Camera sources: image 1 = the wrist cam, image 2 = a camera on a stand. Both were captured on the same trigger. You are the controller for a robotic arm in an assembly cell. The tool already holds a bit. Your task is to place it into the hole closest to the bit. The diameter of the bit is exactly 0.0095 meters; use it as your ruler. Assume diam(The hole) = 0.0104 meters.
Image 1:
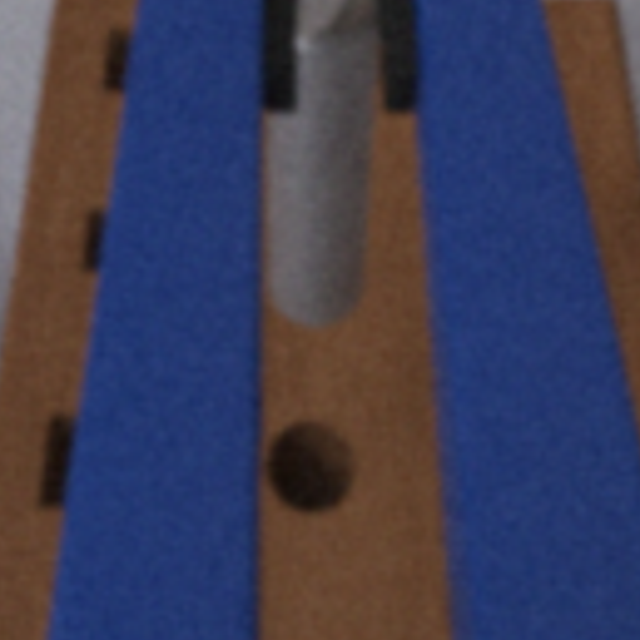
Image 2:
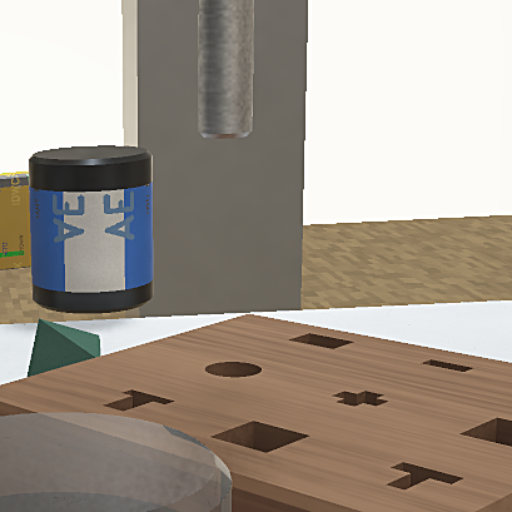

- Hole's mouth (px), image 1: [310, 466]
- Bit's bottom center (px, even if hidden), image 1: [315, 285]
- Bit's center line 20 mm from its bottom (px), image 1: [319, 169]
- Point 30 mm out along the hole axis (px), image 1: [314, 330]
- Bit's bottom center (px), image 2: [225, 136]
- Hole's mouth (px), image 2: [233, 369]
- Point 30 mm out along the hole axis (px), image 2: [235, 210]
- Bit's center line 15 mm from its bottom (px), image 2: [225, 51]
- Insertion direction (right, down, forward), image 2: [0.05, 0.96, 0.26]
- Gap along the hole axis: 43.3 mm
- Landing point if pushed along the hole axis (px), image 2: [222, 366]
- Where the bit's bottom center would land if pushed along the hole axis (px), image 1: [310, 488]
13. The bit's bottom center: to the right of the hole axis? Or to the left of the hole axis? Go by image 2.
Left
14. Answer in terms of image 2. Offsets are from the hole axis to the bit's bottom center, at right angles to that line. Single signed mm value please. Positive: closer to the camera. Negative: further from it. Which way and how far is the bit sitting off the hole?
-1.6
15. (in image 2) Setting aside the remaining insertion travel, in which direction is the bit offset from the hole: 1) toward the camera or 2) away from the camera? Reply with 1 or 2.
2
